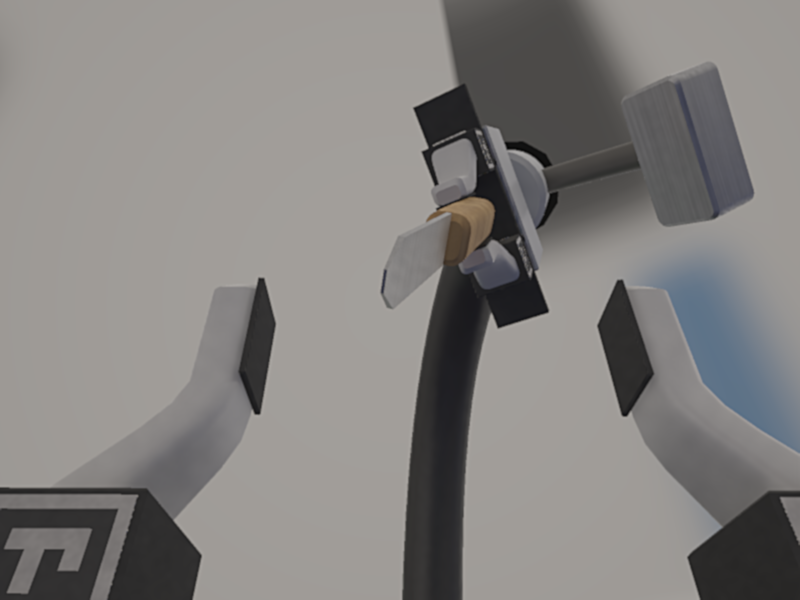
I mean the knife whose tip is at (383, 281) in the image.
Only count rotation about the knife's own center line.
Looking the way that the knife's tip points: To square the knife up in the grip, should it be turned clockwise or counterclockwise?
clockwise
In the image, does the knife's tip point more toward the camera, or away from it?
toward
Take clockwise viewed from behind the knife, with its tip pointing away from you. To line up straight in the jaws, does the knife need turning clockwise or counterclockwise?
clockwise
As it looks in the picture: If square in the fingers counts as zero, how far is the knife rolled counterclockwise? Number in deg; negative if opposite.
-32
